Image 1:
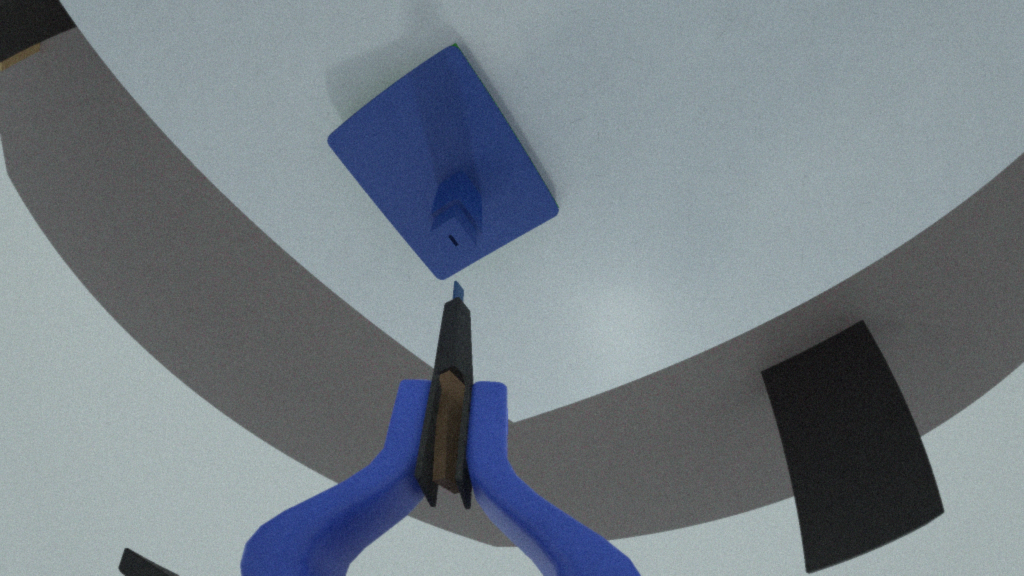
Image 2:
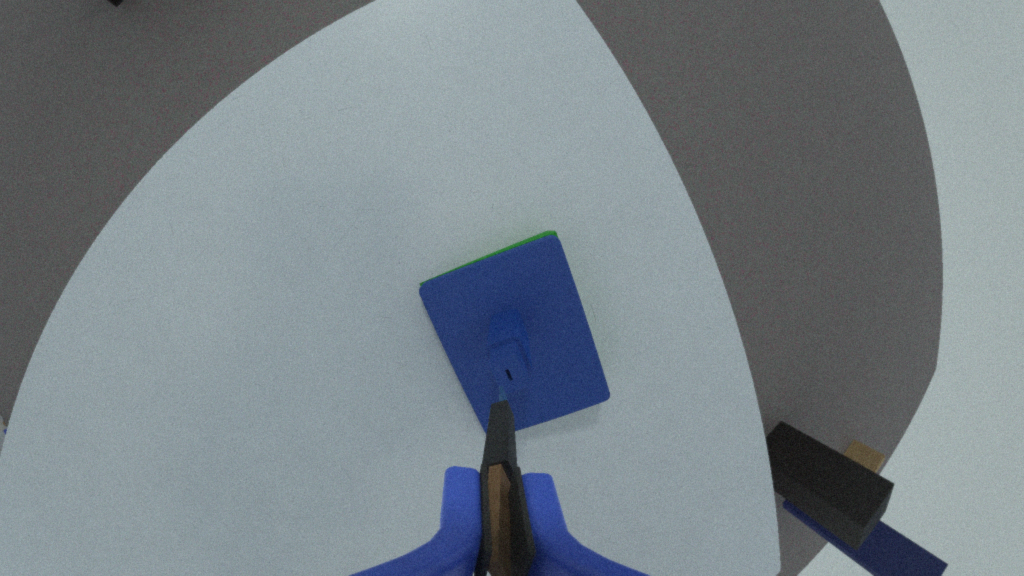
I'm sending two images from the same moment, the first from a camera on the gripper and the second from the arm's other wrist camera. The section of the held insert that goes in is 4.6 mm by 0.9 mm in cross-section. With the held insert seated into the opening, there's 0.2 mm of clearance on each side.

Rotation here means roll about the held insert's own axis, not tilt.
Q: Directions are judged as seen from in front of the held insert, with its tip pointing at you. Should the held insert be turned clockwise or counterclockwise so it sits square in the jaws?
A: counterclockwise
